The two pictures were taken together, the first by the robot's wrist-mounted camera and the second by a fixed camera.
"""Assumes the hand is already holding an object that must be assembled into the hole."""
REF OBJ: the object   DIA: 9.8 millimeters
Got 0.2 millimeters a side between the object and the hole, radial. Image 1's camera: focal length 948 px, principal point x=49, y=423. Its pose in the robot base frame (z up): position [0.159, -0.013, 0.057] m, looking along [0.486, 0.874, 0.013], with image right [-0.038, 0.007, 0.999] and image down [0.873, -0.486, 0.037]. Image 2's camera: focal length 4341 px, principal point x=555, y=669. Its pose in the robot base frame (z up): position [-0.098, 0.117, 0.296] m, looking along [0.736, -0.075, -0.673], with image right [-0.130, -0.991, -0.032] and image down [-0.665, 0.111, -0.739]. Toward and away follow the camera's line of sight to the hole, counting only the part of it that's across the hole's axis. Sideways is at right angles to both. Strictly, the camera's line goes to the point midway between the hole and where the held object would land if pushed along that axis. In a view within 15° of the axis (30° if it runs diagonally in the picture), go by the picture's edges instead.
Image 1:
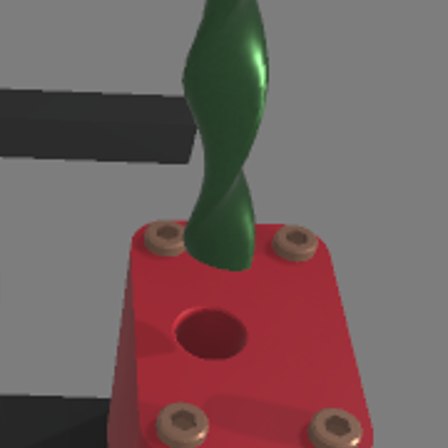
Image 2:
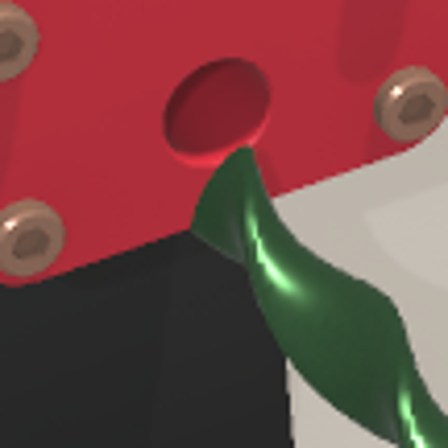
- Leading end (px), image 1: x=218, y=256
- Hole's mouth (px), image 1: x=210, y=332
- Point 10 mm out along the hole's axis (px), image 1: x=222, y=281
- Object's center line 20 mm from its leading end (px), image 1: x=222, y=137
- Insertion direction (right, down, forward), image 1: [-0.03, 0.62, 0.78]
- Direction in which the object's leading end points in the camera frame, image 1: [0.11, 0.58, 0.80]
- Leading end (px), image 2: x=223, y=191
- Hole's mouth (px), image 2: x=218, y=112
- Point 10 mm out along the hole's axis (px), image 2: x=270, y=170
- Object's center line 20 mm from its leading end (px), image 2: x=344, y=336
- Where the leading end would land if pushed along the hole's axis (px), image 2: x=169, y=131
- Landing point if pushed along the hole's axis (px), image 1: x=206, y=309

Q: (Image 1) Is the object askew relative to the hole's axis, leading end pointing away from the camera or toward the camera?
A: Away

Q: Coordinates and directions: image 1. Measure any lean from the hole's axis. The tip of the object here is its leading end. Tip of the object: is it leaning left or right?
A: Right.

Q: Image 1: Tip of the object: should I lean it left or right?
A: Left.

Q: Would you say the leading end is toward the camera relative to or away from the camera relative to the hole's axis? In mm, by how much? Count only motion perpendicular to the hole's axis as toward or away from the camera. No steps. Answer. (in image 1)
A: 4.5 mm away

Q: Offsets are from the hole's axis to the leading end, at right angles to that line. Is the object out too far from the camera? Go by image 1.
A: Yes
